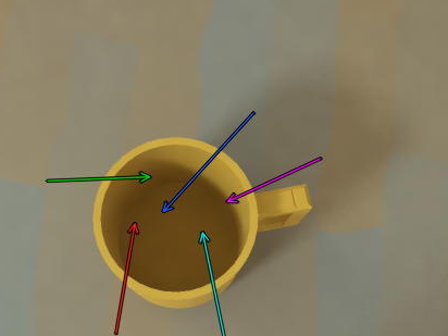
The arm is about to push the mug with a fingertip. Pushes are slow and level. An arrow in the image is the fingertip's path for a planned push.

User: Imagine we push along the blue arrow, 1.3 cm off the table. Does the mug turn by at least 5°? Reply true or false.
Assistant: true
